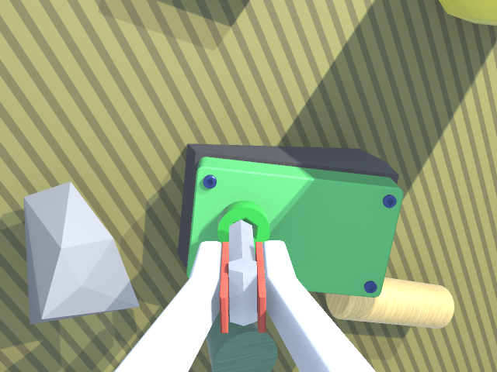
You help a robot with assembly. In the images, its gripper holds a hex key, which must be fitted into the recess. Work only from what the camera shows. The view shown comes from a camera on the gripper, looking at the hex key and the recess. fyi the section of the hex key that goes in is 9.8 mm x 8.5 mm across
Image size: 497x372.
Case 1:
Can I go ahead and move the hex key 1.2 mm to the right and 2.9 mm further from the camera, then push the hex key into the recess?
No. Roll the hex key 8° clockwise, as seen from its back end. Then make that move, and slide it straight in.
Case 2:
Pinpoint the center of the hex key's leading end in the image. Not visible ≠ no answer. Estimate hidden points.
(240, 231)
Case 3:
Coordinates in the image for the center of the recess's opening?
(243, 231)
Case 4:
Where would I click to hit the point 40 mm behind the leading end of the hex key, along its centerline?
(243, 283)
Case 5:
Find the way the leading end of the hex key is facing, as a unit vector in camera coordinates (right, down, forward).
[-0.03, -0.32, 0.95]
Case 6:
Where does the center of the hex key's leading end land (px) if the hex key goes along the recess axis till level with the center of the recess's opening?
(240, 224)
